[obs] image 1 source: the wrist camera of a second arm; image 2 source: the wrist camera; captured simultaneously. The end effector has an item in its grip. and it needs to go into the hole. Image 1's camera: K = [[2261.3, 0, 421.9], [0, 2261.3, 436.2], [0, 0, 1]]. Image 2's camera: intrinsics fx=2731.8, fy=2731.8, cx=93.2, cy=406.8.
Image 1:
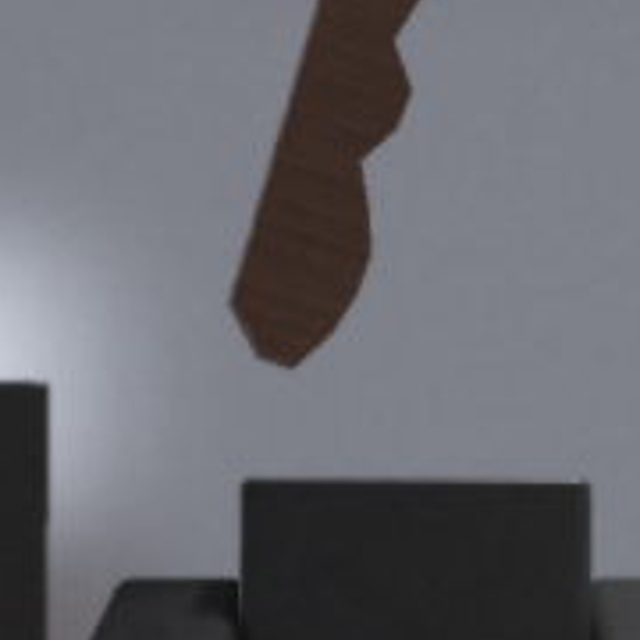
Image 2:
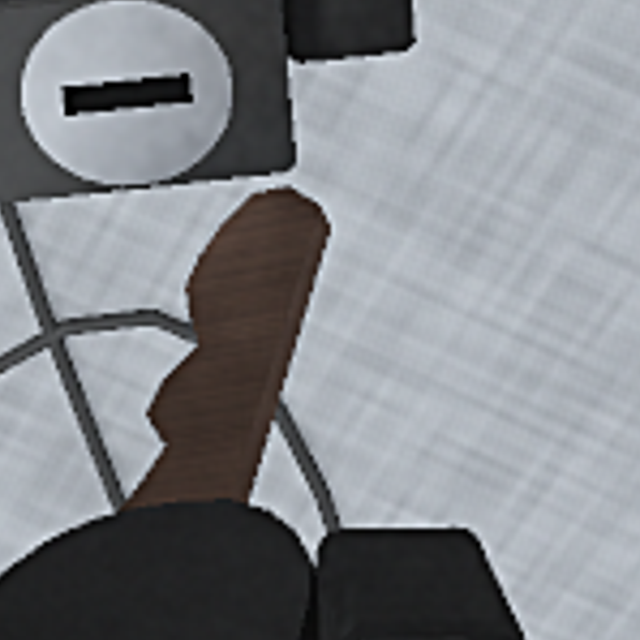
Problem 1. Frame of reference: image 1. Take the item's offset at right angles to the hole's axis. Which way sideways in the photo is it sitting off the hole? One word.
left
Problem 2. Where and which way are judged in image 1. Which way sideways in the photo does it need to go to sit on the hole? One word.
right
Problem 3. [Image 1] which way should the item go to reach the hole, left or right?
right
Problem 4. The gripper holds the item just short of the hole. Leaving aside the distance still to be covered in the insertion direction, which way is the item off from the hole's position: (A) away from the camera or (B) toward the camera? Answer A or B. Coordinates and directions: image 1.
A
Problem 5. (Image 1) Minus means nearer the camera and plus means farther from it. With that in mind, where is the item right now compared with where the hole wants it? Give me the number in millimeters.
+4.7 mm
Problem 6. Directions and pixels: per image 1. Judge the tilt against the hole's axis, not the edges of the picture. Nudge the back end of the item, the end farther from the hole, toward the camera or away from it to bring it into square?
Toward the camera
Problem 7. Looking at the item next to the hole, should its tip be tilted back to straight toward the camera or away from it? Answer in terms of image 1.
Its tip should be tilted back away from the camera.
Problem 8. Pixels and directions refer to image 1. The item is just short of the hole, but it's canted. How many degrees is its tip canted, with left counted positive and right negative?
+15°
